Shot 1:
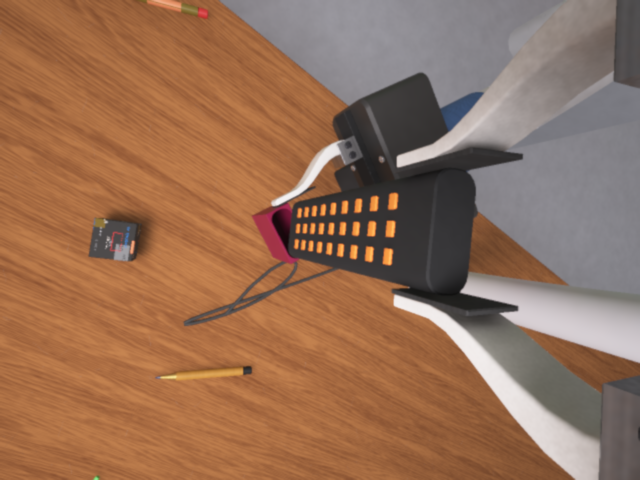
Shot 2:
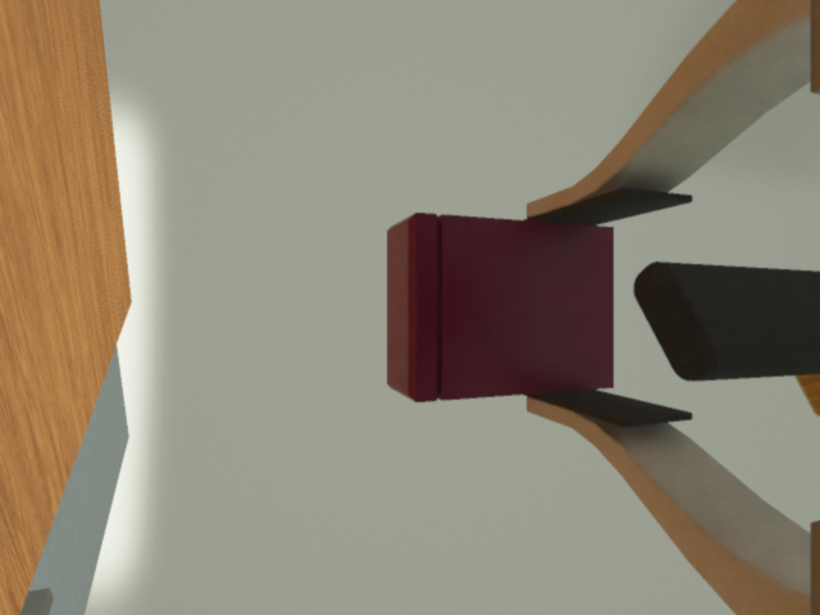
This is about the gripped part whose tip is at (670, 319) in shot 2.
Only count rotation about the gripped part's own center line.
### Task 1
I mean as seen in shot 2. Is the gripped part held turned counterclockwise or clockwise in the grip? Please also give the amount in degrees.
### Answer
Counterclockwise, 5°
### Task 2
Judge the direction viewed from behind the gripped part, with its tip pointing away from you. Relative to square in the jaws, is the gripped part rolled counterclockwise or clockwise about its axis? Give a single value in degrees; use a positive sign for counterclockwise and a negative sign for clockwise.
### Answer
-5
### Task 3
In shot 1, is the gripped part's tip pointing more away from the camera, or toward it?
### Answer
Away
